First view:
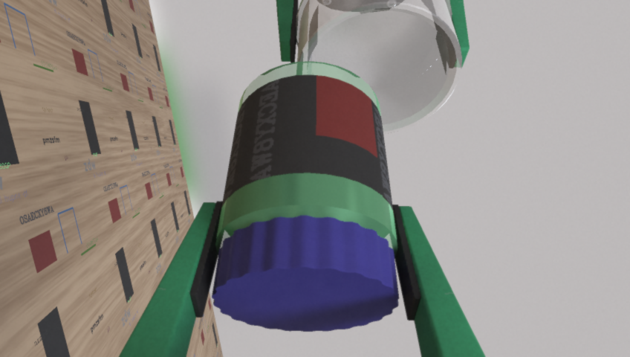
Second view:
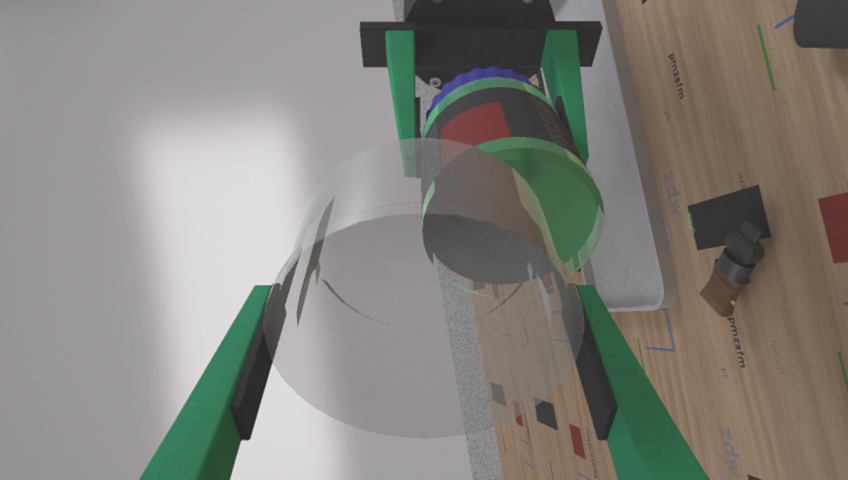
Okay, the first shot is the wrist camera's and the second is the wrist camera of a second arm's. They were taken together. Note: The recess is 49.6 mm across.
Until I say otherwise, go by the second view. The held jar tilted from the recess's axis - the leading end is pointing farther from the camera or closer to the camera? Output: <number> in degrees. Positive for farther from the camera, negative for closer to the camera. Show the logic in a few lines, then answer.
Leading end at (513, 234)
50 mm back along its center line: (491, 148)
If it were straight, that would be at (493, 147)
The difference has a component of 1.4 px farther from the camera
At about 2.68 px/mm, that's 1.4 / 2.68 = 0.5 mm
Its back end leans asin(0.5 / 50) = 1° that way, so its leading end points closer to the camera
Answer: -1
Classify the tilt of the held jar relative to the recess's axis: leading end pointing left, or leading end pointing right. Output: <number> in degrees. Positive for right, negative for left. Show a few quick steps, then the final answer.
Leading end at (513, 234)
50 mm back along its center line: (491, 148)
If it were straight, that would be at (493, 147)
The difference has a component of 2.2 px left
At about 3.01 px/mm, that's 2.2 / 3.01 = 0.7 mm
Its back end leans asin(0.7 / 50) = 1° that way, so its leading end points right
Answer: 1
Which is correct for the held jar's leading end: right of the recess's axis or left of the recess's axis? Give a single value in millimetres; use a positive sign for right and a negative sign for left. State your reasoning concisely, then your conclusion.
Leading end at (513, 234), recess at (424, 248)
Gap along the axis ≈ 13.2 mm
Pushed straight in, it lands at (521, 266)
Its miss has a component of 94.3 px right
Scale that way ≈ 4.22 px/mm
Offset = 94.3 / 4.22 = 22.3 mm
Answer: 22.3
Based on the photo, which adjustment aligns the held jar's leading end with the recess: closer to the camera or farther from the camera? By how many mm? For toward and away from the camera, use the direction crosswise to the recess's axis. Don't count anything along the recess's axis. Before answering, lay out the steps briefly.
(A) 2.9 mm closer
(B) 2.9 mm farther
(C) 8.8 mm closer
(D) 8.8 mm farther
The second view: leading end at (513, 234), recess at (424, 248)
The first view: leading end at (309, 115), recess at (377, 79)
Let g be the gap along the axis, d the offset away from the second view's camera, and s the offset to the right in the second view
s ≈ 22.3 mm
In the second view it looks 3.7 mm out along the axis: 0.61 g - 0.79 d + 0.12 s = 3.7
In the first view it looks 8.2 mm out along the axis: 0.64 g + 0.71 d - 0.29 s = 8.2
Solving: g = 13.1 mm, d = 8.8 mm
Answer: C
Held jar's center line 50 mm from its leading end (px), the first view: (306, 248)
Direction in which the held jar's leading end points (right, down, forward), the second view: [0.01, 0.58, -0.81]
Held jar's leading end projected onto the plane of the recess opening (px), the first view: (310, 89)
